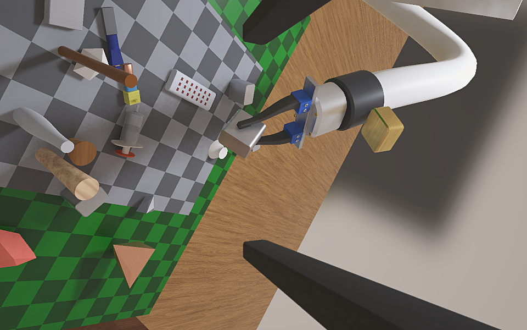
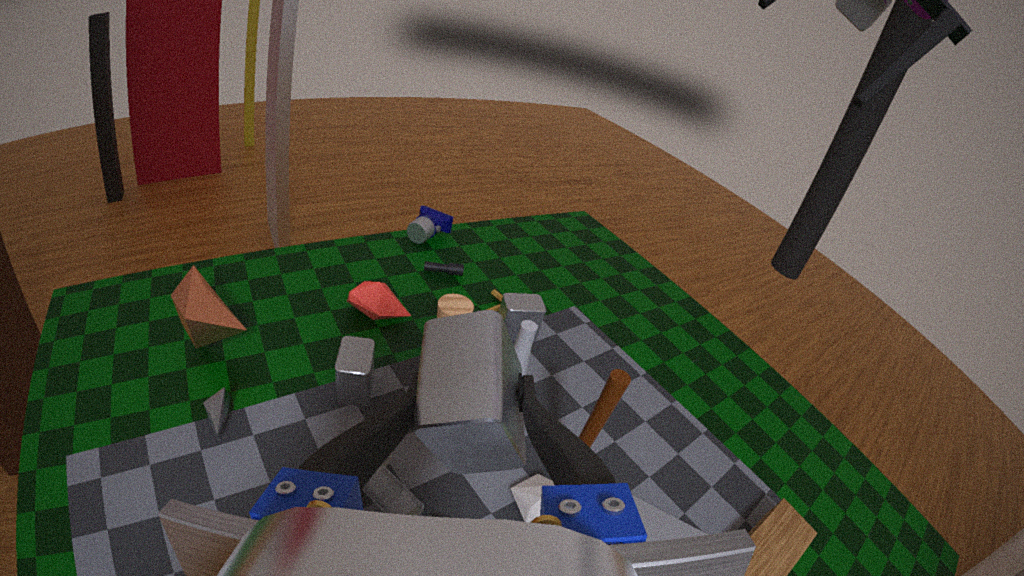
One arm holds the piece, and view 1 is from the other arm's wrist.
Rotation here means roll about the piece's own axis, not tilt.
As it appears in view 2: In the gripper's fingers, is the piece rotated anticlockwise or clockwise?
anticlockwise

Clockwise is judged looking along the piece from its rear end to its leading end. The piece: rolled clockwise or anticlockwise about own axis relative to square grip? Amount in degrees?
anticlockwise, 14°
